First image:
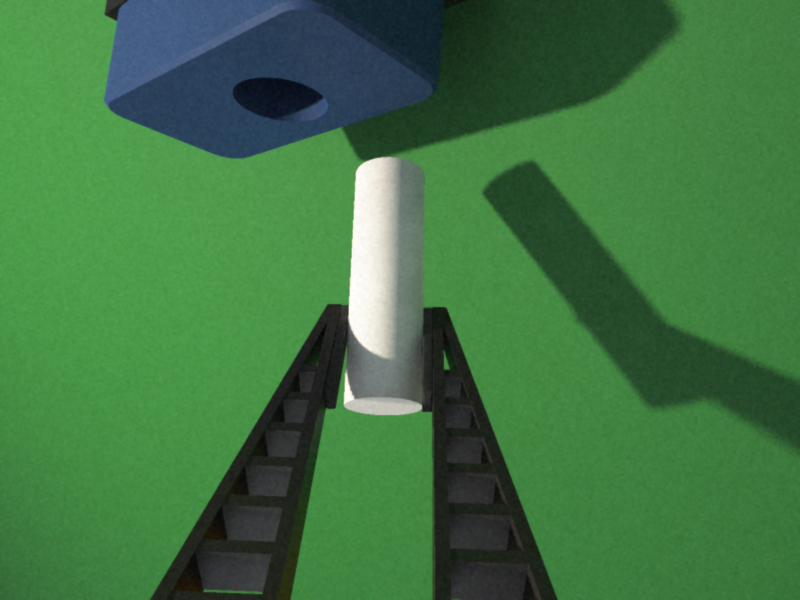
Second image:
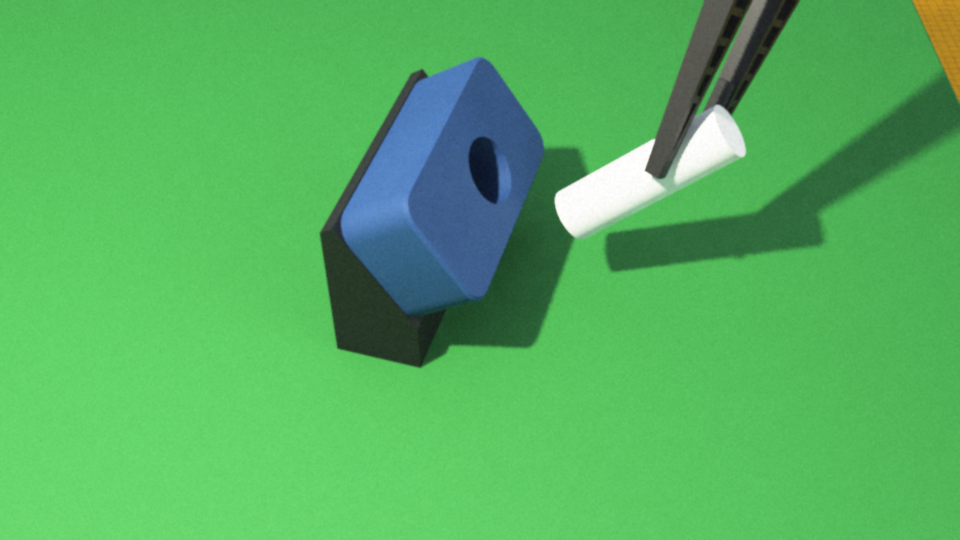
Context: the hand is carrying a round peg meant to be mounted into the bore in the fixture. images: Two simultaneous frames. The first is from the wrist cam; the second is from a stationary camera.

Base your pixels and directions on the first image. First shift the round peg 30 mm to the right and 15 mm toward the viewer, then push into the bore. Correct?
Not yet. That move goes the wrong way. Tilt the round peg's back end 11° away from the viewer, pivoting on its leading end. Move the round peg 30 mm to the left and 15 mm toward the viewer. Then slide it straight in.
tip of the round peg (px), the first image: (390, 176)
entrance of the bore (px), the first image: (280, 100)
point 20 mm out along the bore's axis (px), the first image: (271, 177)
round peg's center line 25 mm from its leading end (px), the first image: (387, 259)
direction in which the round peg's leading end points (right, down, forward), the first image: [0.02, -0.93, 0.37]
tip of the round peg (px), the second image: (571, 215)
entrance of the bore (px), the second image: (490, 170)
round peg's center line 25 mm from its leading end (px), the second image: (631, 183)
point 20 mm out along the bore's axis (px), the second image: (539, 154)
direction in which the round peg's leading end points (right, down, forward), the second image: [-0.76, 0.40, 0.51]
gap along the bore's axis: 10 mm
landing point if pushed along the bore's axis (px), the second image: (547, 222)
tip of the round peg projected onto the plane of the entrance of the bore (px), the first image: (393, 140)
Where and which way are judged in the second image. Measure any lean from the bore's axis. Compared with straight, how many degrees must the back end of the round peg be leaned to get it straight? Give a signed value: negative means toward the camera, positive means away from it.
-5°
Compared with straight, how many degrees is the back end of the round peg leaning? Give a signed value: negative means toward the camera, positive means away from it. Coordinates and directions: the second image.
+5°
